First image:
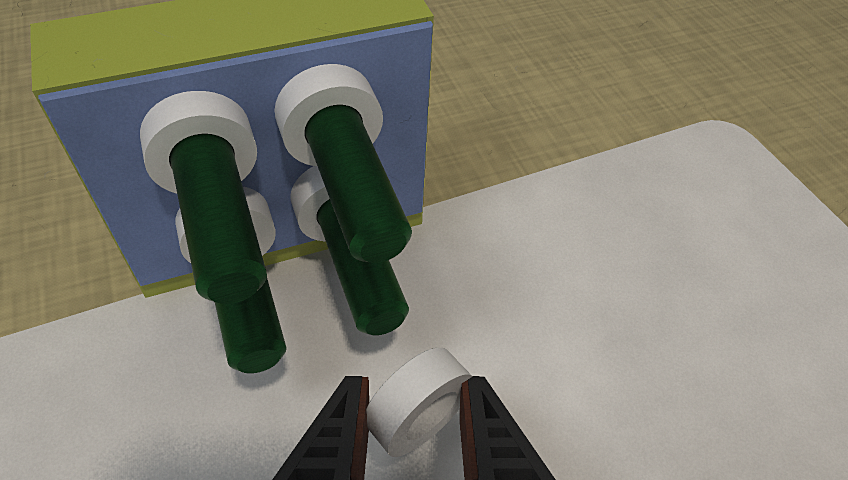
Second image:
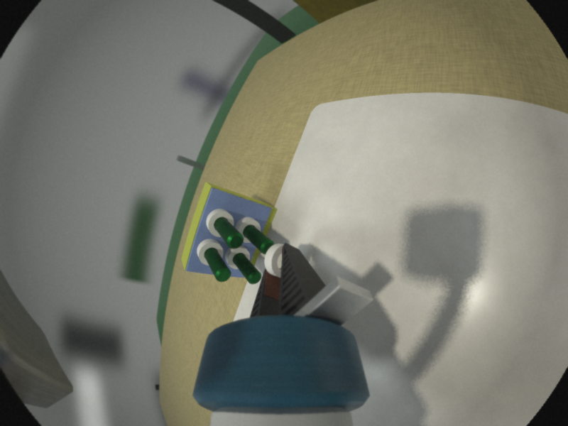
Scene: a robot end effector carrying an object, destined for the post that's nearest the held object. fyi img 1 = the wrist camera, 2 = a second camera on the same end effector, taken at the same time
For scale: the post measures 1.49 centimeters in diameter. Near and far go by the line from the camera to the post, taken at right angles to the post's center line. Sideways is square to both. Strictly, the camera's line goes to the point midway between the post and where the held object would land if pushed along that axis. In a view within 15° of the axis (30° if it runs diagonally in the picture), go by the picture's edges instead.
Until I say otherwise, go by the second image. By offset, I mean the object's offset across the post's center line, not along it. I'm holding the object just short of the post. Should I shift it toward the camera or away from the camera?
I should shift it away from the camera.
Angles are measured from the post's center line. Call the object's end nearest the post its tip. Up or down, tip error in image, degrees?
Down 17°
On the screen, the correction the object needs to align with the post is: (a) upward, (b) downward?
(a) upward
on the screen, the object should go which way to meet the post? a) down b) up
b
